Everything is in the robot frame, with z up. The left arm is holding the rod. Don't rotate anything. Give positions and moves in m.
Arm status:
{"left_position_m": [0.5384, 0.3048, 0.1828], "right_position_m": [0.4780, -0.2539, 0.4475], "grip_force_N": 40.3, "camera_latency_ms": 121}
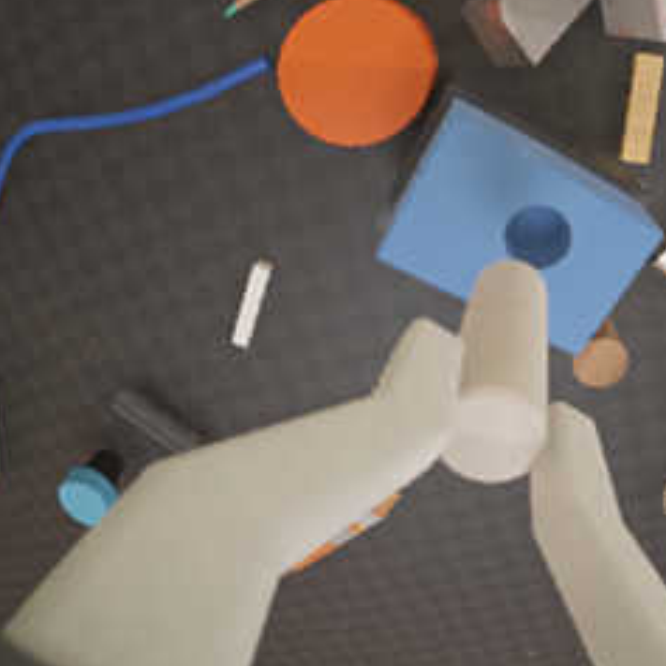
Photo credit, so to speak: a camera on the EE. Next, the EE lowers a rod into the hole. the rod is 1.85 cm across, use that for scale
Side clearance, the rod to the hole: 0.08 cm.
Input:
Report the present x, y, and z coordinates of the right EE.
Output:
[0.4780, -0.2539, 0.4475]

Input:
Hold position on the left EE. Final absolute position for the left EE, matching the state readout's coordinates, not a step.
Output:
[0.5384, 0.3048, 0.1828]

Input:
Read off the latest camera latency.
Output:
121 ms
